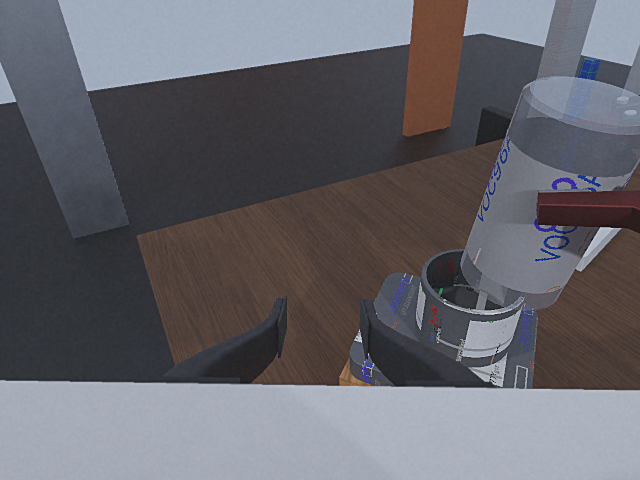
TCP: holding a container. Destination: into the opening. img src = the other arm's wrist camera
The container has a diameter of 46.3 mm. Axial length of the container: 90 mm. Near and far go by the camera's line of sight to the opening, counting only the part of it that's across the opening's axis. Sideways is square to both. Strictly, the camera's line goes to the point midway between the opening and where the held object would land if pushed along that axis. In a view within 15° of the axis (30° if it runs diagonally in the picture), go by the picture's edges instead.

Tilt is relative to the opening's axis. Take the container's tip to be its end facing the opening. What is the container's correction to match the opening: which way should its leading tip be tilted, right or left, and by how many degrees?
Right, 7 degrees
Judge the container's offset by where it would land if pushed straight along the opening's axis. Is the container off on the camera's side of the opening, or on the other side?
the camera's side
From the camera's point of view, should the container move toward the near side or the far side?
Toward the far side.
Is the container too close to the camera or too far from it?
Too close
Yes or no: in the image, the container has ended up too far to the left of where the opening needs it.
No
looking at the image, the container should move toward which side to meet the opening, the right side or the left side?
the left side
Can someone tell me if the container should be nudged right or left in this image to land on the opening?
It should be nudged left.
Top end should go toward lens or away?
away
